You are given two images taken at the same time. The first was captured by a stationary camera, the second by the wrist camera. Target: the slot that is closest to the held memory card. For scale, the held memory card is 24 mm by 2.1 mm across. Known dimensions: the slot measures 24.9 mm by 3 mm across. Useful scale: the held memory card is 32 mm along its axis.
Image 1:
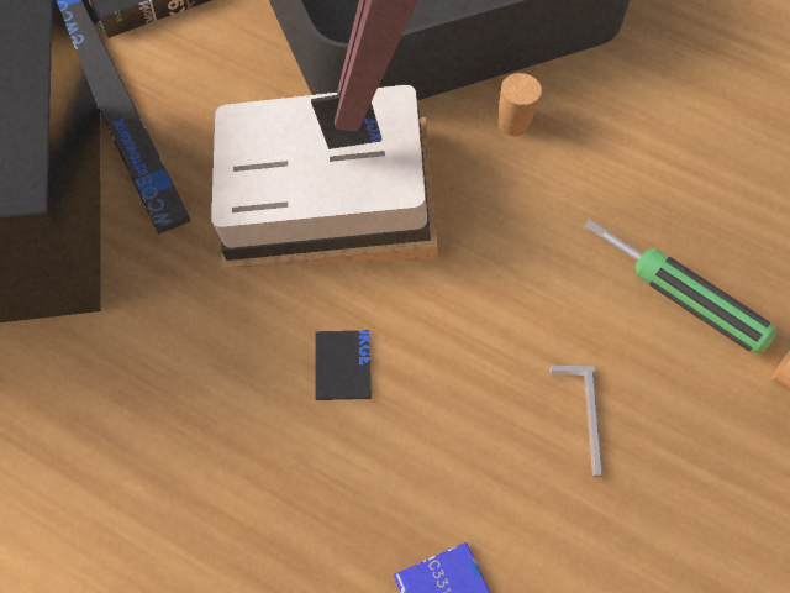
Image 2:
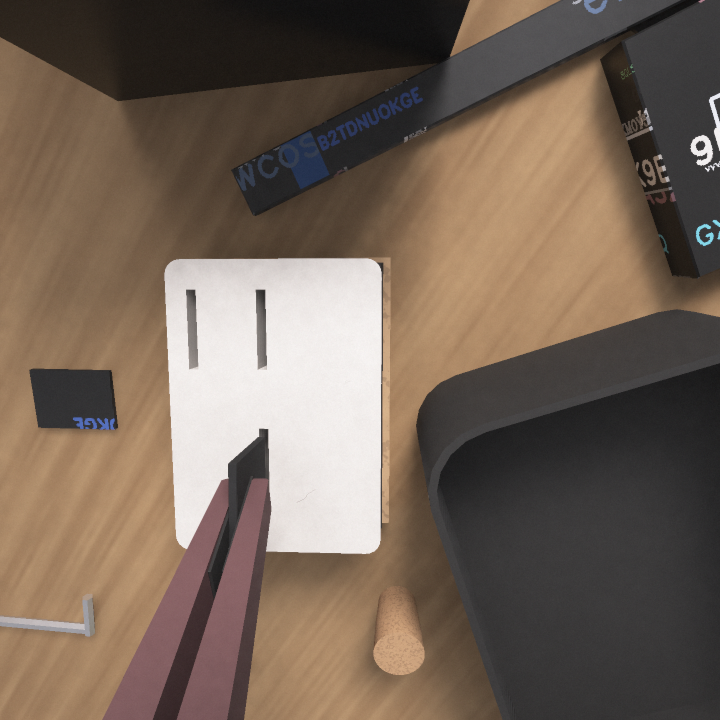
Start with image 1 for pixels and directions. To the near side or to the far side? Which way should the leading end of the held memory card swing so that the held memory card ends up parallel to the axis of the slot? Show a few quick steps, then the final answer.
If it were straight, the held memory card would be seen about 37° from end-on
It's seen about 40° from end-on
Its back end leans 40 - 37 = 3° to the far side, so its leading end points to the near side
Answer: far side
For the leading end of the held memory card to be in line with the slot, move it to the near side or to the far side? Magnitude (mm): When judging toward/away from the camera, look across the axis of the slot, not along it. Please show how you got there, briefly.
Image 1: leading end at [355, 143], slot at [357, 156]
Image 2: leading end at [261, 476], slot at [264, 466]
Let g be the gap along the axis, d the offset away from image 1's camera, and s the offset to the right in image 1
s ≈ 0.4 mm
In image 1 it looks 5.4 mm out along the axis: 0.59 g + 0.81 d = 5.4
In image 2 it looks 2.6 mm out along the axis: 0.39 g - 0.64 d + 0.66 s = 2.6
Solving: g = 7.7 mm, d = 1.0 mm
Answer: 1.0 mm to the near side
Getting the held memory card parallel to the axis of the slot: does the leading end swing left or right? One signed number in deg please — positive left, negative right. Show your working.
Leading end at [355, 143]
30 mm back along its center line: [340, 99]
If it were straight, that would be at [345, 100]
The difference has a component of 4.9 px left
At about 2.43 px/mm, that's 4.9 / 2.43 = 2.0 mm
Its back end leans asin(2.0 / 30) = 4° that way, so its leading end points right
Answer: 4
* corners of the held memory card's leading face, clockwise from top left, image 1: [328, 146], [382, 137], [382, 141], [328, 149]
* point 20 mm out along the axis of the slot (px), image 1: [351, 128]
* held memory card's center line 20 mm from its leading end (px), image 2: [245, 497]
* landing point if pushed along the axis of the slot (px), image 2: [267, 467]
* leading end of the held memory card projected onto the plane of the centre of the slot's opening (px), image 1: [357, 154]
